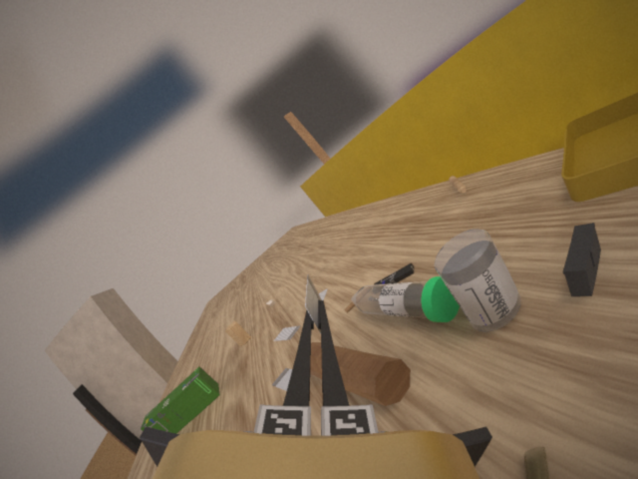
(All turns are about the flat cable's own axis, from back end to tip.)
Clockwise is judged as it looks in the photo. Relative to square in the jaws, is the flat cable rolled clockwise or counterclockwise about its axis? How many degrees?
Counterclockwise, 26°
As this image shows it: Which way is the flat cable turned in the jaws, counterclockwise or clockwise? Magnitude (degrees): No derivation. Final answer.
Counterclockwise, 26°
